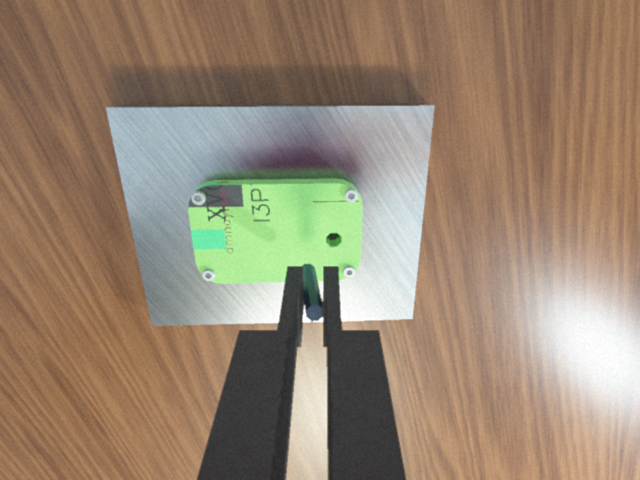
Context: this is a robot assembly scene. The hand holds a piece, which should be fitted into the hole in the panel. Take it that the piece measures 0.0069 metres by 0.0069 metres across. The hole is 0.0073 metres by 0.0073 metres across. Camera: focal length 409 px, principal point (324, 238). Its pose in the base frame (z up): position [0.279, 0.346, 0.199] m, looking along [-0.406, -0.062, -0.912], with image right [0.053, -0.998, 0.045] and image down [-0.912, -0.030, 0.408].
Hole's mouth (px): (333, 239)
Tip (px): (307, 270)
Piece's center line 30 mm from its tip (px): (312, 302)
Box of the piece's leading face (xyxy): [300, 263, 315, 277]
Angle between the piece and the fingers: 9°
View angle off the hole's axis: 25°
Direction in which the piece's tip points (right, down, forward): [-0.11, -0.34, 0.93]
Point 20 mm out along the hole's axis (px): (336, 258)
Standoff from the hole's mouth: 10.8 mm
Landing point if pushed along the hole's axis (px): (307, 259)
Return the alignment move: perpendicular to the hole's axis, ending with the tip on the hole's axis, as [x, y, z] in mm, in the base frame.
[10.8, -12.0, 0.0]
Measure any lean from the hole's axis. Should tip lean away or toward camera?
toward
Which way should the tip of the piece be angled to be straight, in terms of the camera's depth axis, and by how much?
Toward the camera, 4°
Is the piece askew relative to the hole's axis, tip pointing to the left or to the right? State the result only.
Left
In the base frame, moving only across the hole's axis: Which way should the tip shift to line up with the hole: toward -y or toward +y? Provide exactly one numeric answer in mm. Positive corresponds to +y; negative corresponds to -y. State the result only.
-12.0
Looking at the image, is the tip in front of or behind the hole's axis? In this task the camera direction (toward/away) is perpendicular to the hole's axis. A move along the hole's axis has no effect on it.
Behind
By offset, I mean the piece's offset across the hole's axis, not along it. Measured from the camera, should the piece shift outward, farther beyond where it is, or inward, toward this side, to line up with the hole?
Inward
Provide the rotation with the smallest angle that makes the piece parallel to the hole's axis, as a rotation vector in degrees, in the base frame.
[-3, -4, 0]
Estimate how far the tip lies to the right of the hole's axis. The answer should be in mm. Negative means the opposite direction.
-13.2
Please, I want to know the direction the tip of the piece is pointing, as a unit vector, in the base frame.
[-0.07, 0.06, -1.00]
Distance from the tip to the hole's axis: 16.2 mm
